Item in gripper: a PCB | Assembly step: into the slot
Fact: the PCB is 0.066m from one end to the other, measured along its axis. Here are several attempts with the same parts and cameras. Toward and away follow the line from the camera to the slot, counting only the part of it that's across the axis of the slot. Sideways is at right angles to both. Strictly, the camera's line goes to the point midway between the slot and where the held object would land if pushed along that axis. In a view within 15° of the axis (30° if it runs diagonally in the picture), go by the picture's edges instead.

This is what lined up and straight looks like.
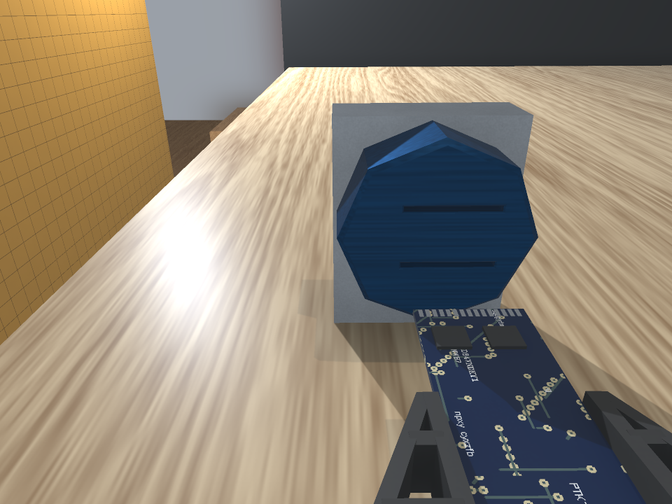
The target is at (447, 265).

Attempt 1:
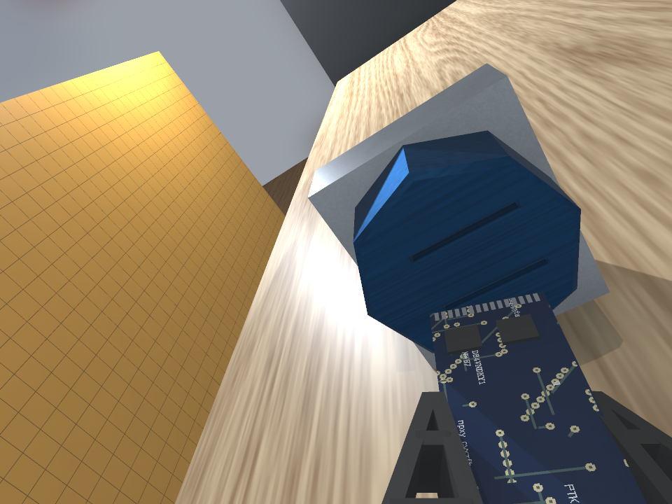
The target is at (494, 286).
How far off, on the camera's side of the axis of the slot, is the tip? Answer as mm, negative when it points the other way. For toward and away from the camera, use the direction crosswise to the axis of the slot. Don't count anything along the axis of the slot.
-1.0

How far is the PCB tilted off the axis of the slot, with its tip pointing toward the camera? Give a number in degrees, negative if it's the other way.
0

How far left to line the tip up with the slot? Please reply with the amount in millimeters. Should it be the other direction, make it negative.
-4.4
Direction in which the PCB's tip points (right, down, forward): [0.09, -0.50, 0.86]

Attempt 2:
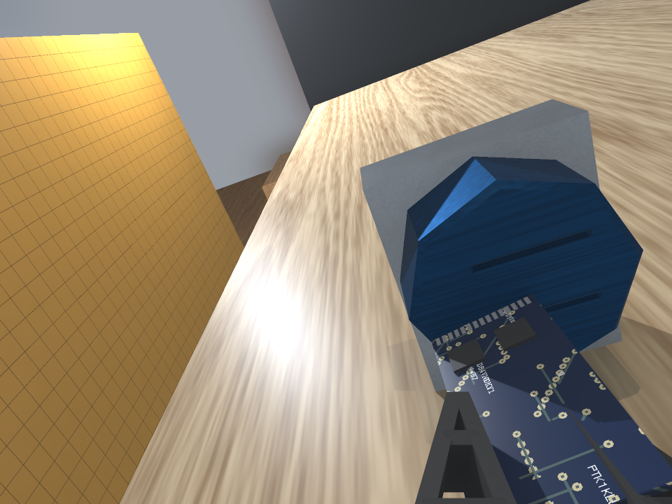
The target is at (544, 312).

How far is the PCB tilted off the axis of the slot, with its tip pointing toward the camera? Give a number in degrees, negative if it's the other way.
-2

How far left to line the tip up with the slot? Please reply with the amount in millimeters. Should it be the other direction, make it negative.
-16.5
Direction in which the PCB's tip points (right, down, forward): [0.01, -0.38, 0.93]

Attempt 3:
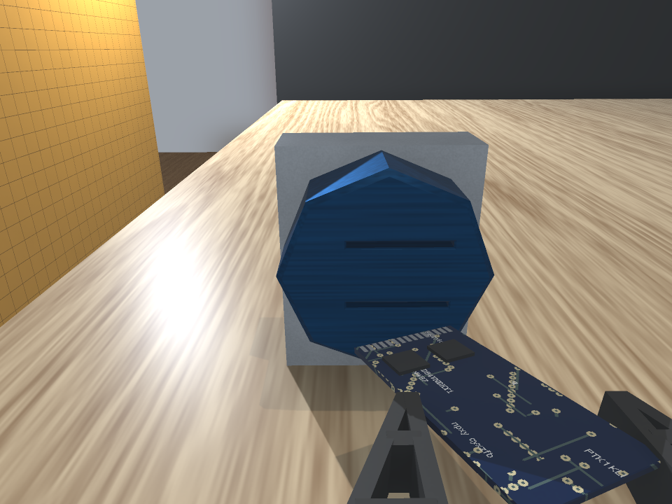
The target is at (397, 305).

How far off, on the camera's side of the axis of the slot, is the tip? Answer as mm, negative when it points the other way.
-3.0

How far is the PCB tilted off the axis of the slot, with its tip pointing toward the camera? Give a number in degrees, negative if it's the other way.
-2
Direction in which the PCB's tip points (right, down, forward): [-0.39, -0.23, 0.89]

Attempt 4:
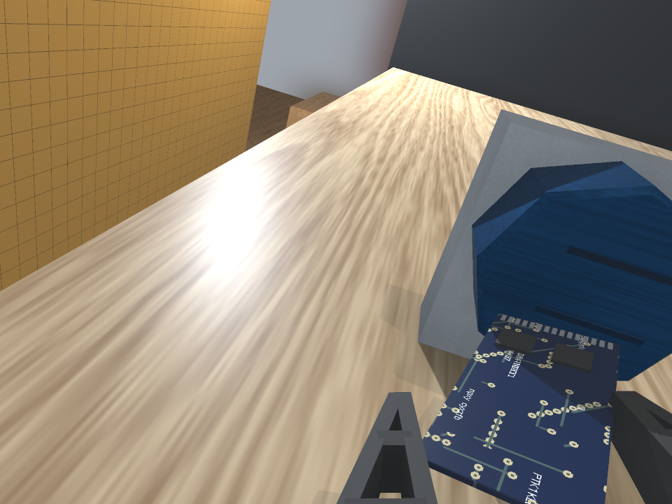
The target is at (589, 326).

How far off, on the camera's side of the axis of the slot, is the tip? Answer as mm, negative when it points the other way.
7.4

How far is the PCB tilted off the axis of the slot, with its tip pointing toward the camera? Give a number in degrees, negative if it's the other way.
-13

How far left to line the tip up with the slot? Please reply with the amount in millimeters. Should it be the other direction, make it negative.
-8.8
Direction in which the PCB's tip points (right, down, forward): [0.52, -0.31, 0.80]
